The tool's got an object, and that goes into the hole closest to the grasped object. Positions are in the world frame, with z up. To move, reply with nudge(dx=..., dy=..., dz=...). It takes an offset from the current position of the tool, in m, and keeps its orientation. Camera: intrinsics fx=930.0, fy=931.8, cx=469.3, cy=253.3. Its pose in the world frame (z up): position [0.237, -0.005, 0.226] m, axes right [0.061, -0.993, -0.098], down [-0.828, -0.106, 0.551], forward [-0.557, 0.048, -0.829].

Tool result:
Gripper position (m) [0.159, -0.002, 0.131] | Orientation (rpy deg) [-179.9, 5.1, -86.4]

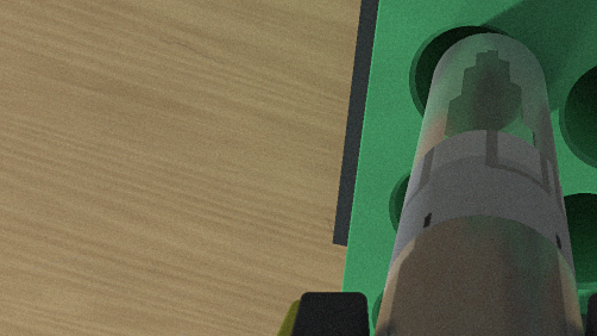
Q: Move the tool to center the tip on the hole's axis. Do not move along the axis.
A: nudge(dx=0.000, dy=0.004, dz=0.000)

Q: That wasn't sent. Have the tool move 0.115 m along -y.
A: nudge(dx=0.000, dy=-0.115, dz=0.000)
